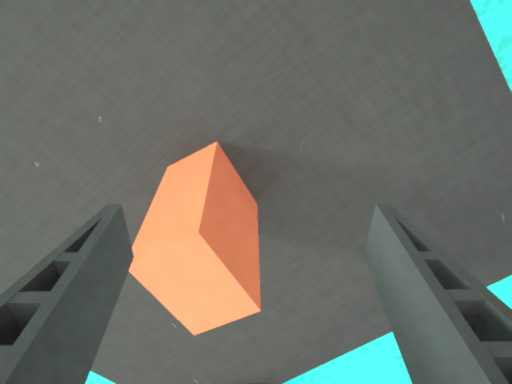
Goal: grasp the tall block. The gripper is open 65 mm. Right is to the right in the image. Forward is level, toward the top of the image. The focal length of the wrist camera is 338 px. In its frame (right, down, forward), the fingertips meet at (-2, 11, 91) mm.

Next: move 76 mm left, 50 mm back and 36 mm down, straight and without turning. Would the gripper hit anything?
Yes.

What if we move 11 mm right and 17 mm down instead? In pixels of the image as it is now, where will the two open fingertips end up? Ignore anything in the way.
(181, 197) and (389, 197)

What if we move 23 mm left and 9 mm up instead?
(21, 256) and (288, 255)
